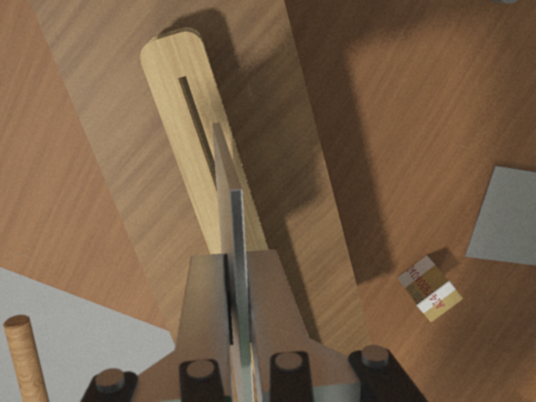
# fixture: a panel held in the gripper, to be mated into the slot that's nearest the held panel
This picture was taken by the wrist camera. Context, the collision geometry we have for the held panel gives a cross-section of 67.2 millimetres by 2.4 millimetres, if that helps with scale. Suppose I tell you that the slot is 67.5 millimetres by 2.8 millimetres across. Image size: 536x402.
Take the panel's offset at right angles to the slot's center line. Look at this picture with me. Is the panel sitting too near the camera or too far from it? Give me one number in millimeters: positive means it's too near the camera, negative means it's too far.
-13 mm
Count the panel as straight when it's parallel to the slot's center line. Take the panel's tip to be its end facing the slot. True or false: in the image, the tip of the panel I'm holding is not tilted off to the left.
False
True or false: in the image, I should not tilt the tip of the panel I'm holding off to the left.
True
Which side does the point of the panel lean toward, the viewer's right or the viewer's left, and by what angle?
The viewer's left, 2°
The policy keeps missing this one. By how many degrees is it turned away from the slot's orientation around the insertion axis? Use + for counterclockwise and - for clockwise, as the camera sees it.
-14°
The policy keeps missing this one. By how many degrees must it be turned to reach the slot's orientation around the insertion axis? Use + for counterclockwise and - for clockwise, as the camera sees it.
14°
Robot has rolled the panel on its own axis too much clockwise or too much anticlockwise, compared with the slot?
clockwise
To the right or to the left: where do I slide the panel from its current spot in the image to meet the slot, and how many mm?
To the left, 1 mm
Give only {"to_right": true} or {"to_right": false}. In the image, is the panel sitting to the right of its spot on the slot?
{"to_right": true}
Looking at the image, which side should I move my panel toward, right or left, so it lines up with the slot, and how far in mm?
Left, 1 mm
